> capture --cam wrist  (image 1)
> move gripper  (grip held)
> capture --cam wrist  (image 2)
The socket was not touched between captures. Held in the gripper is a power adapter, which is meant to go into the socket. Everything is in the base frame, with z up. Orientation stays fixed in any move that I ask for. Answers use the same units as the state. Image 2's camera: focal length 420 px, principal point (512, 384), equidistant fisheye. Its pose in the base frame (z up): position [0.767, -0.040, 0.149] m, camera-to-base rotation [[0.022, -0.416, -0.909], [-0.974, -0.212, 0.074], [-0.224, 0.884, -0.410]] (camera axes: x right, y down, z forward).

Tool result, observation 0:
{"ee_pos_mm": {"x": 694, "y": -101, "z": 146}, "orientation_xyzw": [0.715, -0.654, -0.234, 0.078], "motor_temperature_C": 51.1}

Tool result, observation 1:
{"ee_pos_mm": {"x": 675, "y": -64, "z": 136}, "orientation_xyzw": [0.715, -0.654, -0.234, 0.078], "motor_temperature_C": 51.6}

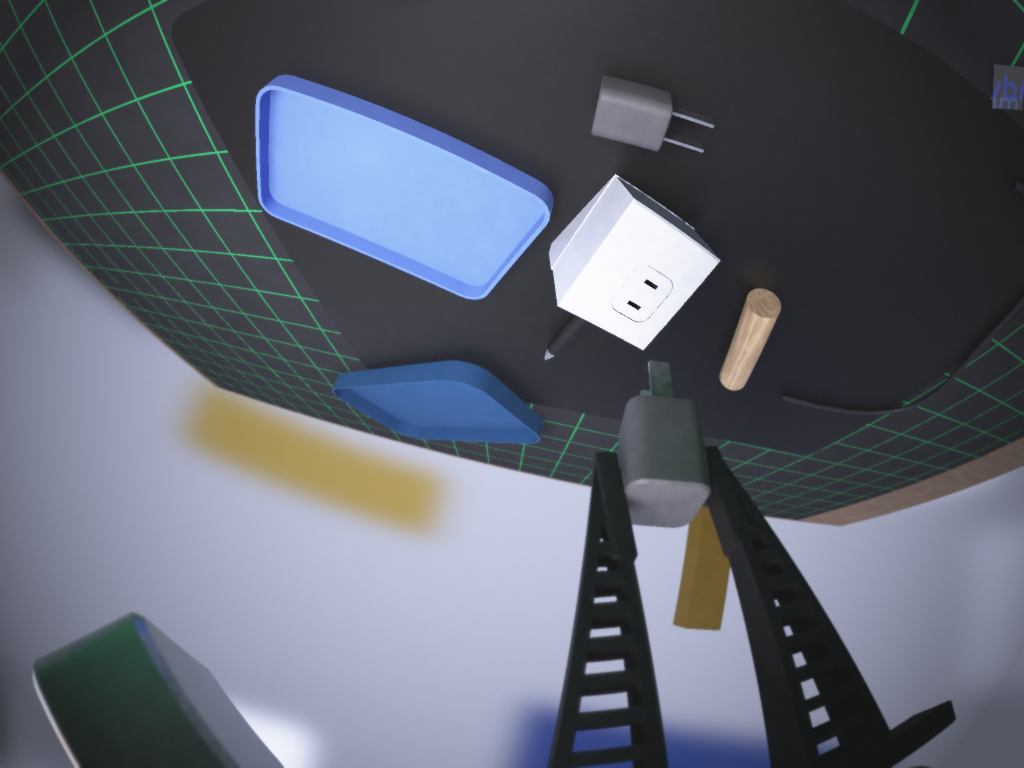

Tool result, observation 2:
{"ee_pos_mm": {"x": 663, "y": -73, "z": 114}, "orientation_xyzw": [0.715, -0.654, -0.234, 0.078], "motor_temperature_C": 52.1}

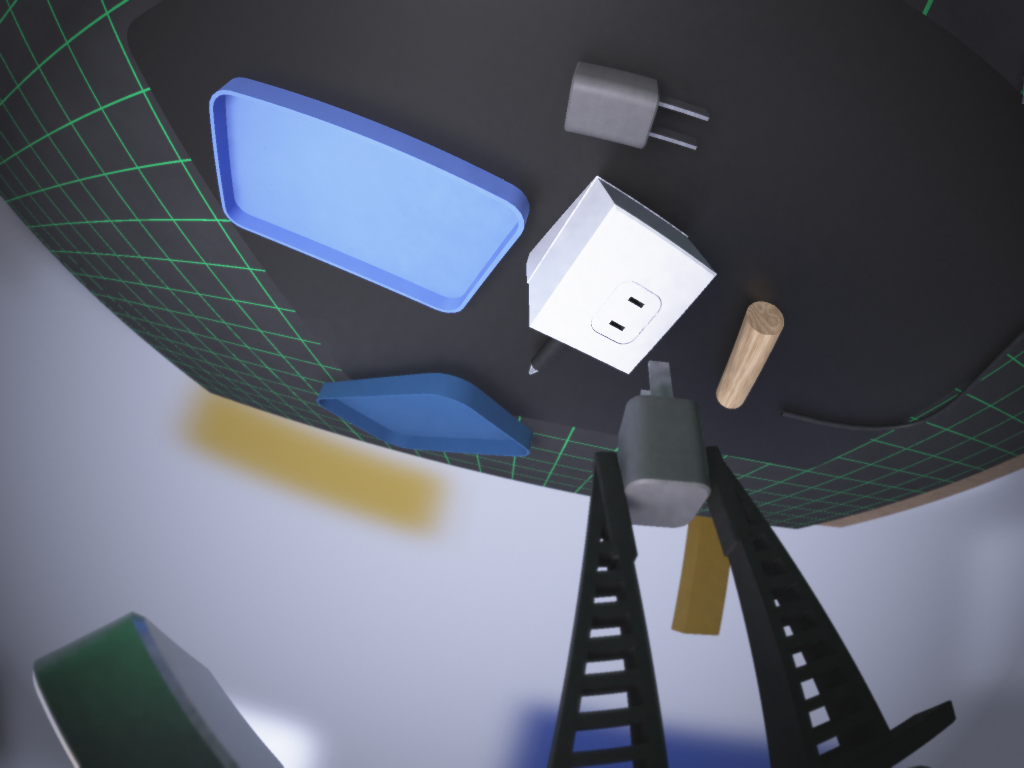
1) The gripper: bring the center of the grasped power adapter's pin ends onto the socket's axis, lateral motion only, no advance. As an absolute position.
{"x": 661, "y": -72, "z": 115}
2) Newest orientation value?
[0.715, -0.654, -0.234, 0.078]
